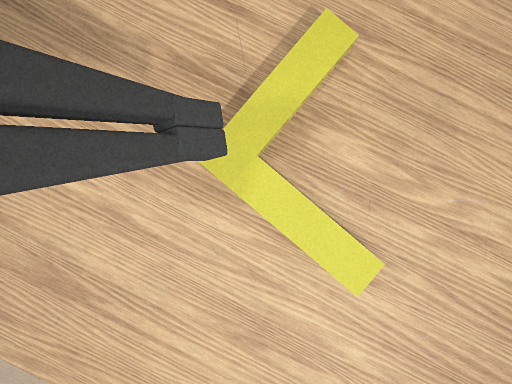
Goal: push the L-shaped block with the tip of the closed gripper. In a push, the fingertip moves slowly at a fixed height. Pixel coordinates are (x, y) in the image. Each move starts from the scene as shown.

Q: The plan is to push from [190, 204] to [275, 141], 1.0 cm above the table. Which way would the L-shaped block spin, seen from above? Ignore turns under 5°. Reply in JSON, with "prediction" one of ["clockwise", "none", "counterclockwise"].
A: {"prediction": "clockwise"}

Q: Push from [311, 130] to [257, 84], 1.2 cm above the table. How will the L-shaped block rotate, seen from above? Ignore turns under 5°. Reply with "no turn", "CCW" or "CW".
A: CCW

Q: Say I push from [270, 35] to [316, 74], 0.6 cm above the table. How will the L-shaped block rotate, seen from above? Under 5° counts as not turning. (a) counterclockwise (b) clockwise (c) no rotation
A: b

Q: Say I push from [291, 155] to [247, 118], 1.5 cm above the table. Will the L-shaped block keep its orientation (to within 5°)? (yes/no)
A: yes

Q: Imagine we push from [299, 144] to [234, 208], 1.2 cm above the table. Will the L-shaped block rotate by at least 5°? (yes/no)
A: no
